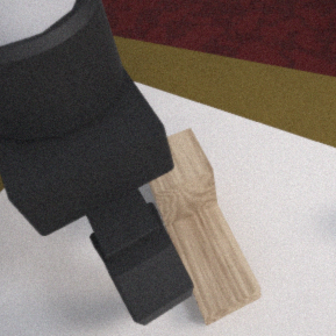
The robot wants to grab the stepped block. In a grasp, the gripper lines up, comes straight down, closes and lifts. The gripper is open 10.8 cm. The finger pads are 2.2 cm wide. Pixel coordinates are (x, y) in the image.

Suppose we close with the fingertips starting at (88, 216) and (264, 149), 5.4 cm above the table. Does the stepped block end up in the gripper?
Yes
